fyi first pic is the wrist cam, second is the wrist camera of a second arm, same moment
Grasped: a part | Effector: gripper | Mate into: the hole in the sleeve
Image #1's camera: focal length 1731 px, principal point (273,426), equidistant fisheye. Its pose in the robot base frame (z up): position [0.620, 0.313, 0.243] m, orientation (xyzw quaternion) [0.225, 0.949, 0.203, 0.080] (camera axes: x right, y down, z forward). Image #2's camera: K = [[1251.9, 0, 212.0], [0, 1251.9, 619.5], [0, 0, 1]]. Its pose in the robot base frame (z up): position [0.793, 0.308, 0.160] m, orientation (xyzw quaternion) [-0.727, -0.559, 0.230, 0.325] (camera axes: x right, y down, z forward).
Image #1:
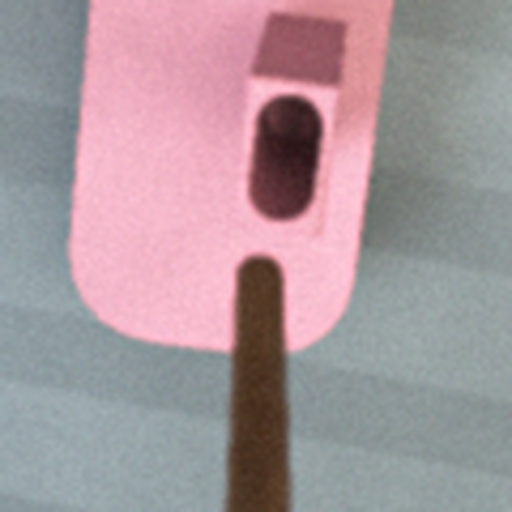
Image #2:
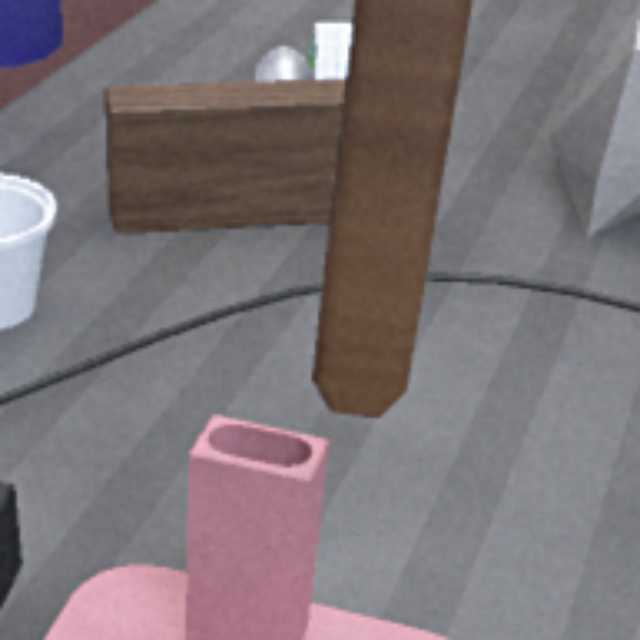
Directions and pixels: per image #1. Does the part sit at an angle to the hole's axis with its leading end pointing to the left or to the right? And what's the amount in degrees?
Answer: left, 4 degrees
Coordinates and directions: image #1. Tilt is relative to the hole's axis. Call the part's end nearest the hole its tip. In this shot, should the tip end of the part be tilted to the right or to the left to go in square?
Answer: It should be tilted to the right.
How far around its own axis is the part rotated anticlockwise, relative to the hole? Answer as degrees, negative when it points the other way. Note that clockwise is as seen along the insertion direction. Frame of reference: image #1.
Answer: 8
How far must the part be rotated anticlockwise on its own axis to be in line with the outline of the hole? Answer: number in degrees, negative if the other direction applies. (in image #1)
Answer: -8
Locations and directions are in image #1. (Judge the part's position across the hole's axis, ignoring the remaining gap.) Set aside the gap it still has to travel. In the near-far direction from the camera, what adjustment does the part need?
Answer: Move it nearer the camera.
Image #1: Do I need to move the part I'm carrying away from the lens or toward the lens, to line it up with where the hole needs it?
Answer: I need to move it toward the lens.
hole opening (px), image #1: (285,158)
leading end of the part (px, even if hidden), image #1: (260,295)
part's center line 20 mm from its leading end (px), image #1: (260,368)
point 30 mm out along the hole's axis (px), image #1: (268,245)
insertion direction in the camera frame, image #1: [0.06, -0.42, 0.90]
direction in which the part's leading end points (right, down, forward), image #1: [-0.01, -0.43, 0.90]
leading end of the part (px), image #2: (355,409)
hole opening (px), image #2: (260,445)
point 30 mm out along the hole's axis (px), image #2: (273,248)
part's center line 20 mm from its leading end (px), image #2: (375,268)
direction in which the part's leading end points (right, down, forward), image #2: [-0.05, 0.77, 0.64]
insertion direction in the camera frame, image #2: [-0.03, 0.73, 0.68]
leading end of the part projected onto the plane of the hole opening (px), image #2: (348,467)
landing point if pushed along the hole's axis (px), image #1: (265,266)
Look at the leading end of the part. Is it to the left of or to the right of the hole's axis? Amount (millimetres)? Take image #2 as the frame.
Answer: right, 12.7 mm
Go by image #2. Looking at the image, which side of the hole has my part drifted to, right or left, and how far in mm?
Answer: Right, 12.7 mm
